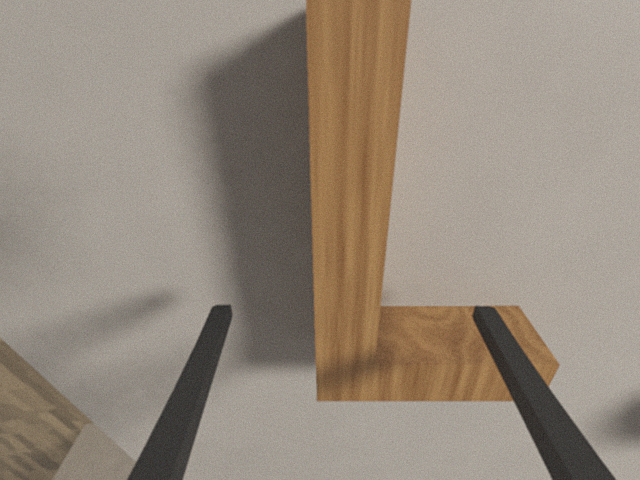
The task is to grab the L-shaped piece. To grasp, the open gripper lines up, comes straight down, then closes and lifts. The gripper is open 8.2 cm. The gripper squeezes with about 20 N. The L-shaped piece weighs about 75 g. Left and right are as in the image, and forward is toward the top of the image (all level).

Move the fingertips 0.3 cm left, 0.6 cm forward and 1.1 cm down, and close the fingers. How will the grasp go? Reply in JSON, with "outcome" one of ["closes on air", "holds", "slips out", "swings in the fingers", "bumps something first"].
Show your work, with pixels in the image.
Open fingertips: (228, 276) and (458, 277)
Their height above the table: 1.4 cm
Way in: clear.
The fingers overlap it by 1.6 cm from their tips.
Width at the pads: 2.0 cm
Once gripped, the pads press on it head-on.
Weight: about 75 g
Center of mass: (385, 281), 1.5 cm horizontally from the middle of where it's gripped
The pads can hold that.
Answer: {"outcome": "holds"}

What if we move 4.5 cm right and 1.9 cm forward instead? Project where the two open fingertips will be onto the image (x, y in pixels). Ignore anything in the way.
(368, 264) and (633, 265)

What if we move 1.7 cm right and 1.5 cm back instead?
(282, 341) and (509, 343)
